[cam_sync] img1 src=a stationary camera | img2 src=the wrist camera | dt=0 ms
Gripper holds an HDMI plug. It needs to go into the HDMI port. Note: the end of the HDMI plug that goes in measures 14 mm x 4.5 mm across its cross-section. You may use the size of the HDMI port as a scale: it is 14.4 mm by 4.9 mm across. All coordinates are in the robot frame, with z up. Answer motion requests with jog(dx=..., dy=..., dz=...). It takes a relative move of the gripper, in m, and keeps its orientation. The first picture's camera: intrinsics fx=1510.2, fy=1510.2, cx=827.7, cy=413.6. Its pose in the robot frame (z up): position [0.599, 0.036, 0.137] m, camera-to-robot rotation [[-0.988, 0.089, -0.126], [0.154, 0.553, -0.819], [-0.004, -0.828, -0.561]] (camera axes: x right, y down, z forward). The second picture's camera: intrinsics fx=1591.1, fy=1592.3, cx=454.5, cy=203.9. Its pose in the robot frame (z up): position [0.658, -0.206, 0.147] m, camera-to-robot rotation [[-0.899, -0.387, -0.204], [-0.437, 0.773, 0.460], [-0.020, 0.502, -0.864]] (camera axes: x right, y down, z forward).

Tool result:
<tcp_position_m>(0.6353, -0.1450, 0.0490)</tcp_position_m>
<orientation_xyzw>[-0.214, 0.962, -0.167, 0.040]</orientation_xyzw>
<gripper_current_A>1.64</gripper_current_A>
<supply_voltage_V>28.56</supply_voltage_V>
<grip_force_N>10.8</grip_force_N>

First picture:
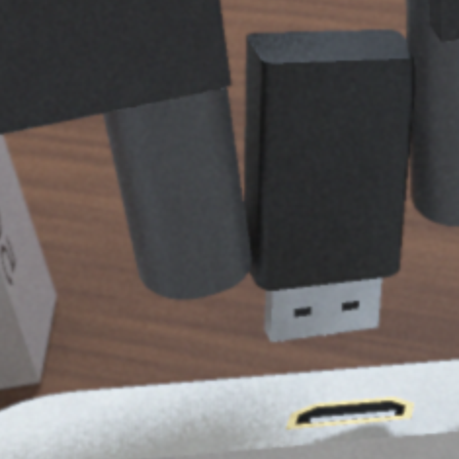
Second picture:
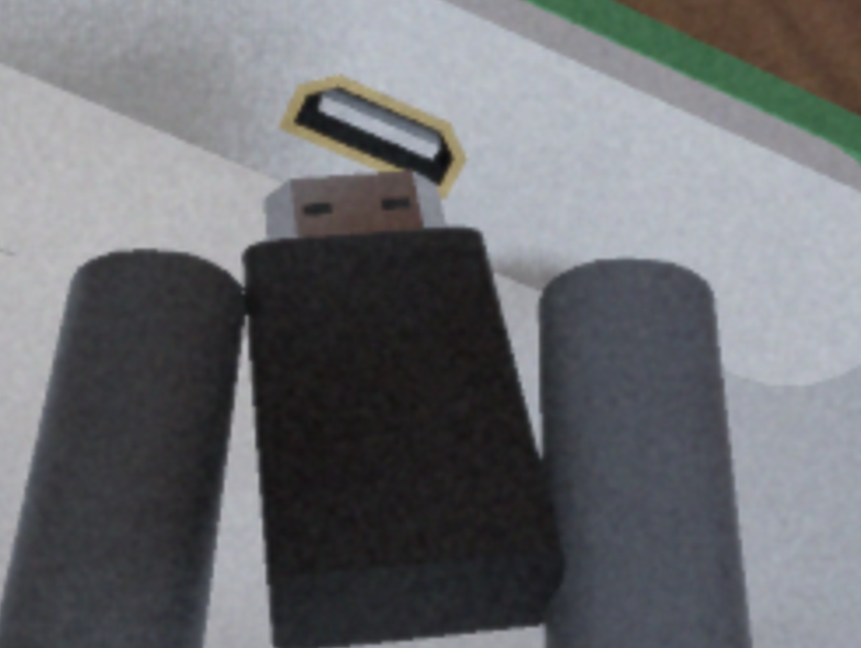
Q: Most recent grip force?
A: 10.8 N

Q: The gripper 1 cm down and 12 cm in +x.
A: jog(dx=0.1200, dy=0.0000, dz=-0.0100)
